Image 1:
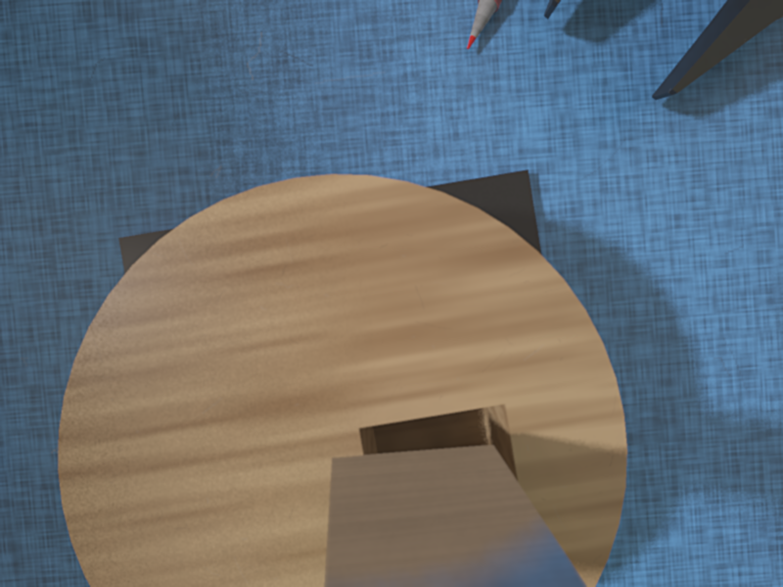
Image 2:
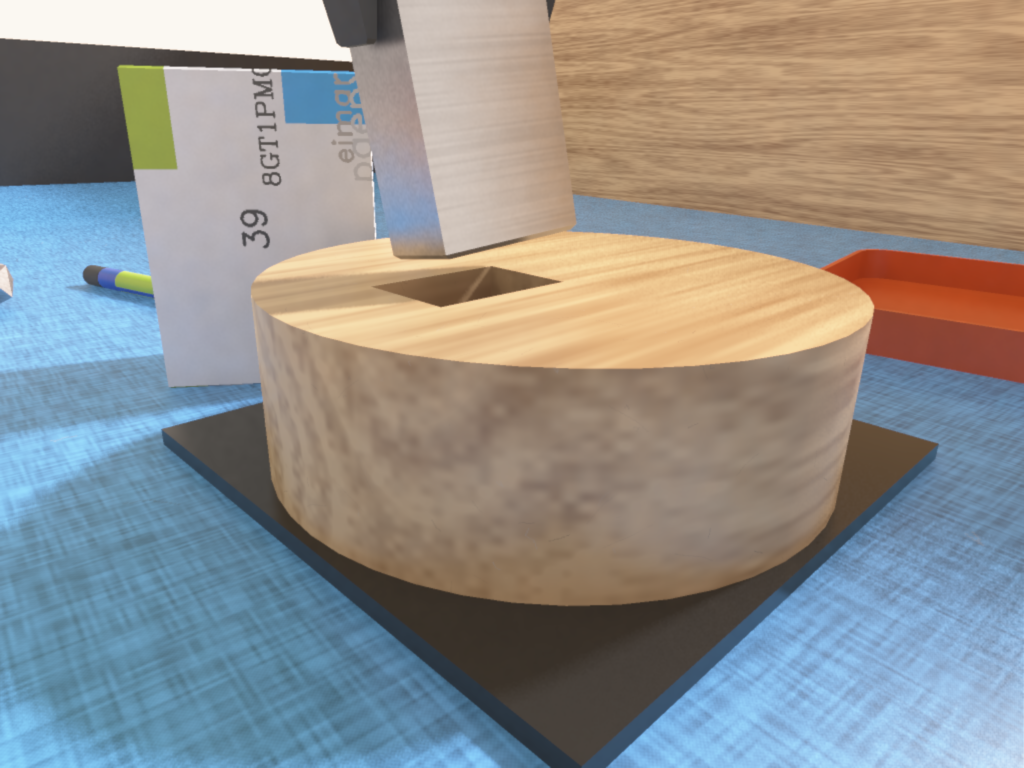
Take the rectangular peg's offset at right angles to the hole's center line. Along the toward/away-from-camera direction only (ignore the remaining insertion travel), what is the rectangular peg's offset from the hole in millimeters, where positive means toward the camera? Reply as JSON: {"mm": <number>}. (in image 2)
{"mm": -7}
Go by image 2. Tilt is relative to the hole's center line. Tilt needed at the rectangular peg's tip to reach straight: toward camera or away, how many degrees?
Away, 4.1°
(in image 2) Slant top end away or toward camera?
toward
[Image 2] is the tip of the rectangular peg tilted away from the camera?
no
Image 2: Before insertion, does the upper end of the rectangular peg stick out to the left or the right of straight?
left
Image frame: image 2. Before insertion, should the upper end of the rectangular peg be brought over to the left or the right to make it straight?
right
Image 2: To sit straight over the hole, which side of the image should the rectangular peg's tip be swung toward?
Left
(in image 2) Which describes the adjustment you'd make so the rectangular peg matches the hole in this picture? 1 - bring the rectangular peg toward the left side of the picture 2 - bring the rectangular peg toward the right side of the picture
1
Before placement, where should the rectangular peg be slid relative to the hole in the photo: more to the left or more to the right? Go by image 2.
It should be slid more to the left.
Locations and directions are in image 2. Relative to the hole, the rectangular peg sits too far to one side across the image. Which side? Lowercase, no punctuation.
right
